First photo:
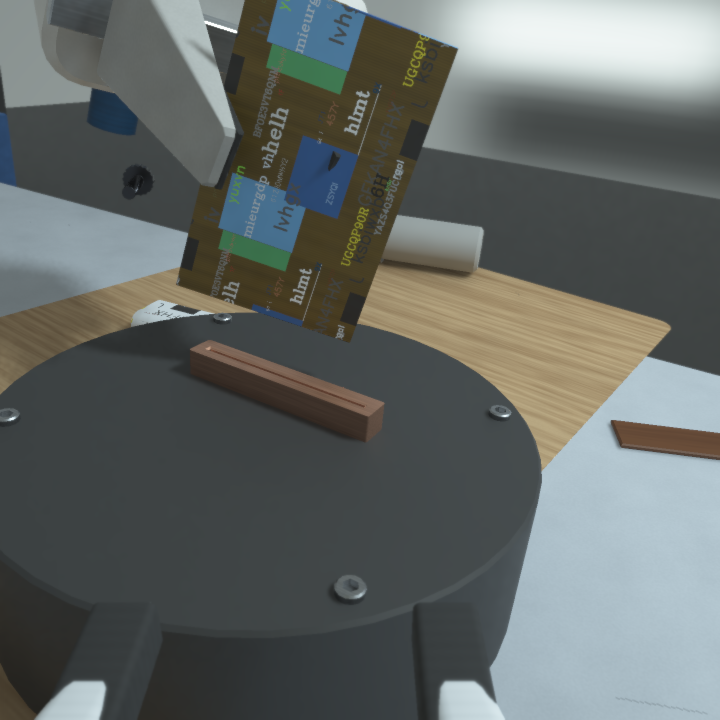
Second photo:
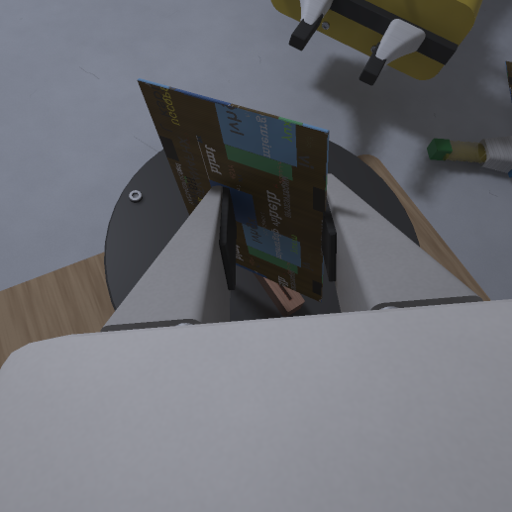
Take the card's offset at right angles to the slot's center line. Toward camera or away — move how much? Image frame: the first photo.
16 mm toward the camera.
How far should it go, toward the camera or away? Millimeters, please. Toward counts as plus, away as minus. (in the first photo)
+16 mm
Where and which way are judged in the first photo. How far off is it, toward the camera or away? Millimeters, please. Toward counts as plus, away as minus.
-16 mm
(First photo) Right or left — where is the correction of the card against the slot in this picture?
Right
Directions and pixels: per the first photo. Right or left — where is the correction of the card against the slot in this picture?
Right
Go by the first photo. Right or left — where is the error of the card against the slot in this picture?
Left
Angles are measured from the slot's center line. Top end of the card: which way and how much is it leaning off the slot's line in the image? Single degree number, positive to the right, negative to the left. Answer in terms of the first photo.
14°
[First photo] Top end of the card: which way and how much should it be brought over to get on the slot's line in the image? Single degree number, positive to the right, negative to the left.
-14°
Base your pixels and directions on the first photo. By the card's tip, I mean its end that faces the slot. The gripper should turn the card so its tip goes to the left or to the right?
So the tip goes to the right.
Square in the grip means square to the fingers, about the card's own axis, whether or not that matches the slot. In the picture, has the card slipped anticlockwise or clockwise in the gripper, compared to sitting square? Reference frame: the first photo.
clockwise
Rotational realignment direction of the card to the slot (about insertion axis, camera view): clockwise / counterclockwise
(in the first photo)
clockwise
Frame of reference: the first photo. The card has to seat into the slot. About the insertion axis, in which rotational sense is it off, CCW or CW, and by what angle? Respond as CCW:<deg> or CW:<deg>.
CCW:27
